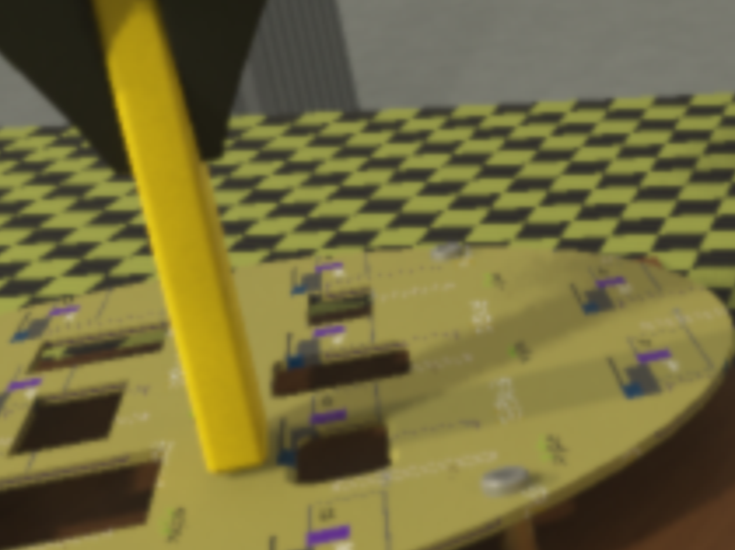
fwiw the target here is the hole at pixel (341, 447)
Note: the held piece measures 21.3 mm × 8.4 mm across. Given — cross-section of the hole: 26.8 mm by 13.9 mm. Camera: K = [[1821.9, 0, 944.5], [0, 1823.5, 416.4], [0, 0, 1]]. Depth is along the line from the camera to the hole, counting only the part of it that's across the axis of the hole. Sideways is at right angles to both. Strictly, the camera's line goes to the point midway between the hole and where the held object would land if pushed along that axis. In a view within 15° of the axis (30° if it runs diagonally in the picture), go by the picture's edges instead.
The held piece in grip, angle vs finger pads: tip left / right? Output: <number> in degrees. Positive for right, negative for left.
-0.1

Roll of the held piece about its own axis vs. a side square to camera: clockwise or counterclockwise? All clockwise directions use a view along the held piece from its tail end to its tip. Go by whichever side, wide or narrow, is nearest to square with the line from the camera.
Clockwise

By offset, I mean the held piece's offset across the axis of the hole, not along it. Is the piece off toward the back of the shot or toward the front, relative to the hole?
Toward the back

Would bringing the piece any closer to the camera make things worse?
No

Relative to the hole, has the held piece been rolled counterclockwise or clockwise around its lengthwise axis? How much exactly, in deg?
1.7° counterclockwise
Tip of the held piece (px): [240, 452]
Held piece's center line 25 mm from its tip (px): [202, 295]
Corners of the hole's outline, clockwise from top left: [296, 429], [386, 412], [391, 467], [292, 486]
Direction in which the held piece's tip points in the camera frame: [0.11, 0.95, 0.30]
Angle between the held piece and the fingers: 17.1°
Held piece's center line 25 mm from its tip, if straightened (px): [201, 296]
